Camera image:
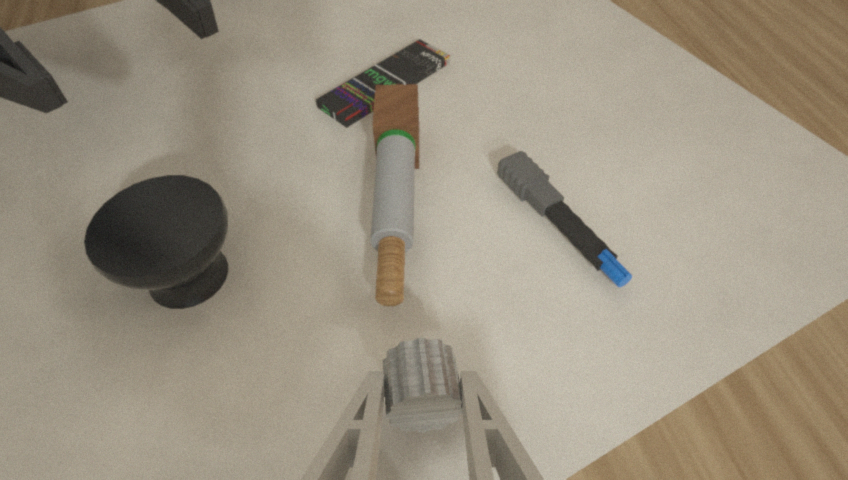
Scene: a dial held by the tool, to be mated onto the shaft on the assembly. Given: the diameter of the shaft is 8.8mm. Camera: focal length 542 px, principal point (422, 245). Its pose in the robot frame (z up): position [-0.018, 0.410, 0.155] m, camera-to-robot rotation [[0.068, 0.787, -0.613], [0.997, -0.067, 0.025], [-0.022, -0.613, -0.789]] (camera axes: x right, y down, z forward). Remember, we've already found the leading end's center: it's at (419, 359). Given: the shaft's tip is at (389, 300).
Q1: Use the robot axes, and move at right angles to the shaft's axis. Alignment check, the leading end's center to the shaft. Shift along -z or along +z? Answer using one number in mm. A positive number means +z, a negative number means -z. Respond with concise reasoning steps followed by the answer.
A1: Move right ≈ -9.0 mm, along [0.07, 1.00, -0.06]
Move to the far side ≈ 4.3 mm, along [0.00, -0.06, -1.00]
z: -9.0 × -0.06 + 4.3 × -1.0 = -3.8 mm
Answer: -3.8
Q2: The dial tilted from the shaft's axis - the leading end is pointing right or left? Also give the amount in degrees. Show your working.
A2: Leading end at (419, 359)
10 mm back along its center line: (422, 391)
If it were straight, that would be at (418, 394)
The difference has a component of 3.8 px right
At about 3.8 px/mm, that's 3.8 / 3.8 = 1.0 mm
Its tail end leans asin(1.0 / 10) = 6° that way, so its leading end points left
Answer: left, 6°
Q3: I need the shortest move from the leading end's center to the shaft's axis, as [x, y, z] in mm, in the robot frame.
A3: [-0.6, -9.2, -3.7]
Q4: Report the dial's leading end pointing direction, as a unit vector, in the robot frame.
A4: [-0.99, -0.04, -0.13]
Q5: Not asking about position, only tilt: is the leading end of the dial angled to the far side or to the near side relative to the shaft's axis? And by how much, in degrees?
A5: far side, 8°
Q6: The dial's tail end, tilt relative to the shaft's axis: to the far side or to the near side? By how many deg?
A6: near side, 8°
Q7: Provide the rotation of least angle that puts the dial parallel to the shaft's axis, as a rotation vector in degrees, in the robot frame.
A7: [1, 7, -6]
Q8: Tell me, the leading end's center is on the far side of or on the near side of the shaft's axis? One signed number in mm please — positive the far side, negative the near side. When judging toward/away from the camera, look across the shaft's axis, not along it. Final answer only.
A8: -4.3
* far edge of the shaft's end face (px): (389, 306)
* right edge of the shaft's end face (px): (402, 300)
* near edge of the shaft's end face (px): (389, 293)
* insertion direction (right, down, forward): [0.00, -0.79, 0.61]
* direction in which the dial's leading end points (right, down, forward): [-0.11, -0.70, 0.71]
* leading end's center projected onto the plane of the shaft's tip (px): (419, 293)
